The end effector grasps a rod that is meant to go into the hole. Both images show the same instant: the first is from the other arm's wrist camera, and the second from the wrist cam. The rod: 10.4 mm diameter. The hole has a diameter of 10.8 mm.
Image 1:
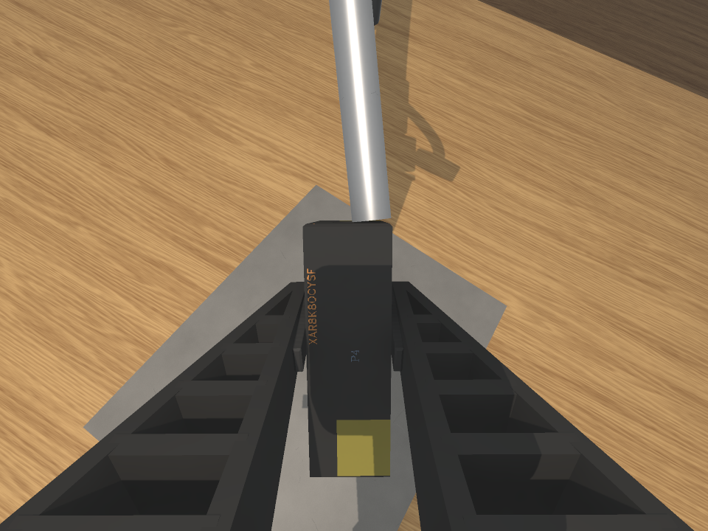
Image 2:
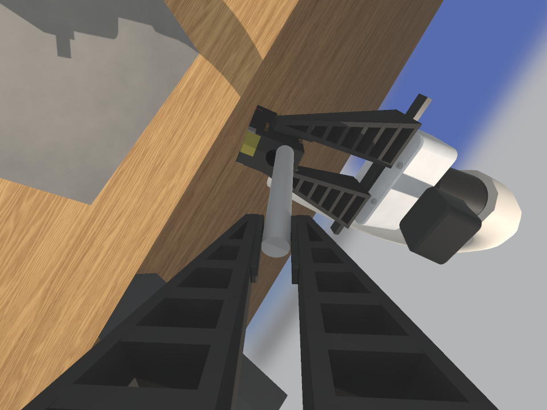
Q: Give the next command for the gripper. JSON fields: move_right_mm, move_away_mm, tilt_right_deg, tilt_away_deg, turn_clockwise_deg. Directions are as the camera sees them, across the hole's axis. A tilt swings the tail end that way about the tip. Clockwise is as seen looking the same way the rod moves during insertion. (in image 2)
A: {"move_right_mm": -5.9, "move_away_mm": 3.3, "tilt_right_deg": 2, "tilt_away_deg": -5, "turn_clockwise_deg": 0}
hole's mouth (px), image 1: (352, 221)
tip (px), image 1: (371, 220)
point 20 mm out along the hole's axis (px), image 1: (351, 146)
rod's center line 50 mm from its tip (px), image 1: (351, 14)
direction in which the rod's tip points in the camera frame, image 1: [0.10, 0.98, 0.14]
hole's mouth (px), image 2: (274, 158)
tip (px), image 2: (284, 153)
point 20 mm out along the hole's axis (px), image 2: (273, 172)
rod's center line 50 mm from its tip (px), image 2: (279, 205)
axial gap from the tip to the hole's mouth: 1 mm
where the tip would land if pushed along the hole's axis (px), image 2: (284, 153)
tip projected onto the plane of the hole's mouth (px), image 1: (371, 222)
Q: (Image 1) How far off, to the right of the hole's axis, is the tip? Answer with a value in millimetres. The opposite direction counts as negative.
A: 5
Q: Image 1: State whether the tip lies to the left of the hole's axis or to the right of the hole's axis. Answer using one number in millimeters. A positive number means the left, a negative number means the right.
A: -5
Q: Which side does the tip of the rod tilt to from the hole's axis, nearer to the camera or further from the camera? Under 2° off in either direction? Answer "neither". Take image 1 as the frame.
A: neither
